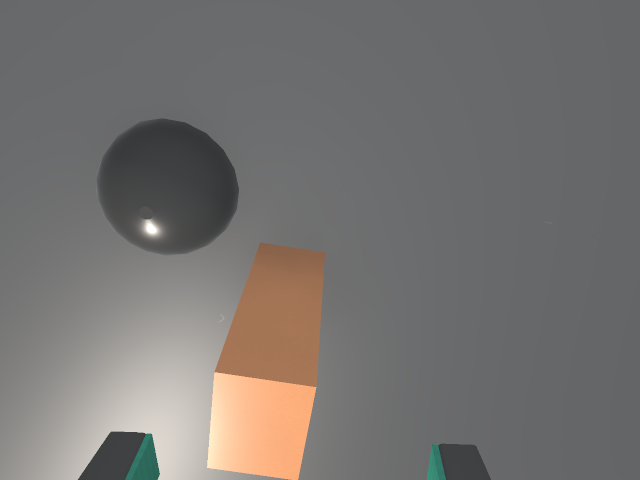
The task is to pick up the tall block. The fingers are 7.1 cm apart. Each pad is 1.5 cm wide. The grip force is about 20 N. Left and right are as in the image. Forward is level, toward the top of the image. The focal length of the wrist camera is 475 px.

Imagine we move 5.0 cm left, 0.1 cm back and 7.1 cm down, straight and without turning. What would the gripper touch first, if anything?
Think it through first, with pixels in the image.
Path of the gripper's tip: (291, 458) to (184, 305)
Height above the table: 10.8 cm to 3.6 cm
After 5.2 cm, a finger hits the tall block at (319, 339).
Answer: The tall block

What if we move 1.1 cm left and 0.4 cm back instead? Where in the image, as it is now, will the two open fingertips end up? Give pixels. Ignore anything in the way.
(116, 462) and (383, 473)

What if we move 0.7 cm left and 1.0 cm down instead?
(144, 423) and (397, 433)
